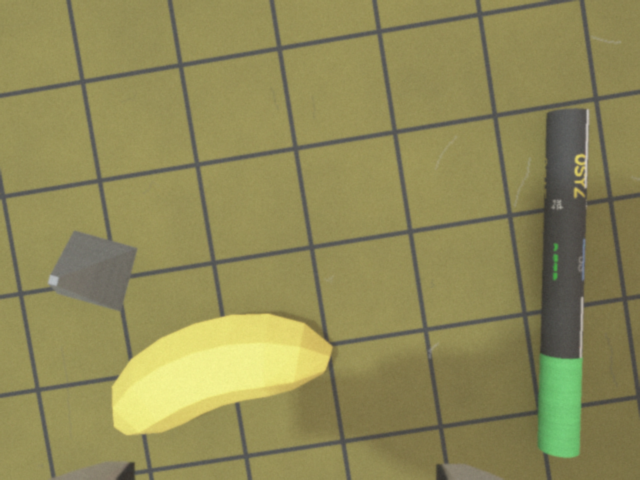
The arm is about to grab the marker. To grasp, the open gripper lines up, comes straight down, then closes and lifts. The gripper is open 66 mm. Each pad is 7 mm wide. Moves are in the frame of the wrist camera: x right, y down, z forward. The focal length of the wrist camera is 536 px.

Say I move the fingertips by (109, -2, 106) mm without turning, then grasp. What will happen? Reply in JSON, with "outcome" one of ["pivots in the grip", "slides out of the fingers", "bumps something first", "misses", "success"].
{"outcome": "success"}
